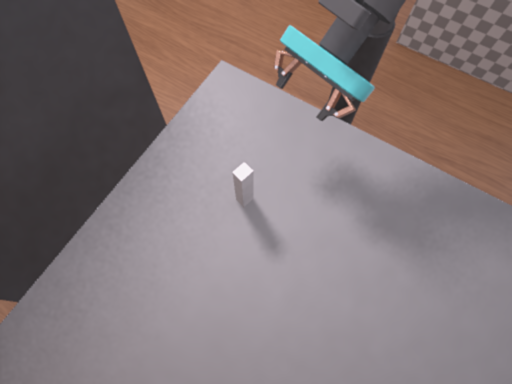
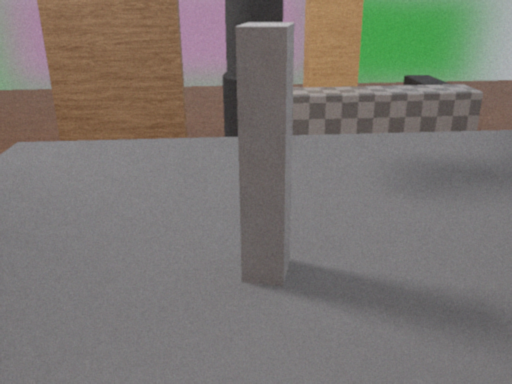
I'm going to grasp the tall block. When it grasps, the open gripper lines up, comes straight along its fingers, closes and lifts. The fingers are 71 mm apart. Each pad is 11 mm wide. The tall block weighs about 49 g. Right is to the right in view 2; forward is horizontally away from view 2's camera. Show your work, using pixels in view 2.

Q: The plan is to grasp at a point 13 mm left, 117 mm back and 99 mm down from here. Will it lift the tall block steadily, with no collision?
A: Open fingertips: [194, 154] and [348, 161]
Their height above the table: 56 mm
Way in: clear.
The fingers overlap it by 12 mm from their tips.
Width at the pads: 19 mm
Once gripped, the pads press on it head-on.
Weight: about 49 g
Center of mass: [266, 159]
The pads can hold that.
Answer: Yes.
